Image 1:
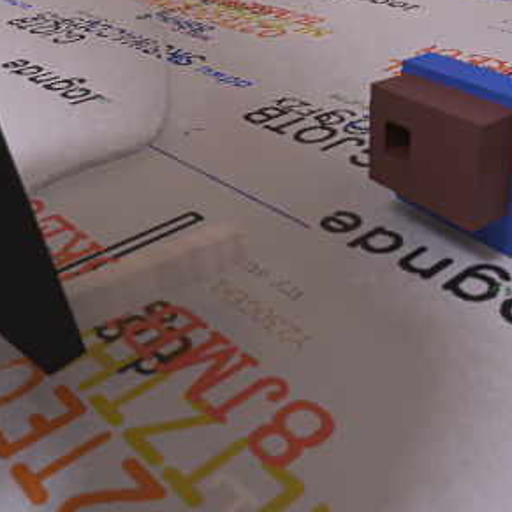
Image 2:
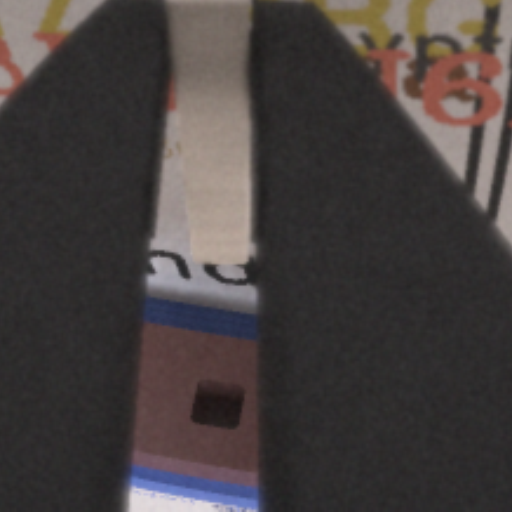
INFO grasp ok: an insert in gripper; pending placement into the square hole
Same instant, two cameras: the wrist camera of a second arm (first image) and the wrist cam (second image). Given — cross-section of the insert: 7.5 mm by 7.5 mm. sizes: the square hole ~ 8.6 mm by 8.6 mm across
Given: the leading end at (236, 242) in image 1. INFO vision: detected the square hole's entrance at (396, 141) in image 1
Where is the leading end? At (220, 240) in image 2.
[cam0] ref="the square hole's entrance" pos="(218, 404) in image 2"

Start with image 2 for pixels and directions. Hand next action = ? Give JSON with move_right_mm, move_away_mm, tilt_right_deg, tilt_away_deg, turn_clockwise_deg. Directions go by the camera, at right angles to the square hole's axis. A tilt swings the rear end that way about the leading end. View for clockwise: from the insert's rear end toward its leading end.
{"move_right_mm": -2.3, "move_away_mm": -9.6, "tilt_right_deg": 0, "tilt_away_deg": 0, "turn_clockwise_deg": 9}

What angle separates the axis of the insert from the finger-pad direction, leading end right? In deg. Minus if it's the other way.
3.4
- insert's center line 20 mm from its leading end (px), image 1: (146, 277)
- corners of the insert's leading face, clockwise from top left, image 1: (224, 220), (243, 230), (248, 264), (229, 253)
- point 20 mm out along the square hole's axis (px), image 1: (329, 165)
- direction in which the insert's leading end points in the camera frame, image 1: [0.79, -0.30, 0.53]
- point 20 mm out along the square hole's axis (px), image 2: (214, 367)
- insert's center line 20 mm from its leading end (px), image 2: (216, 160)
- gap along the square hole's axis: 44.7 mm
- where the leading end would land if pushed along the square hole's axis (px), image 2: (227, 354)
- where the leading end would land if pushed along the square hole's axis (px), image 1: (395, 179)
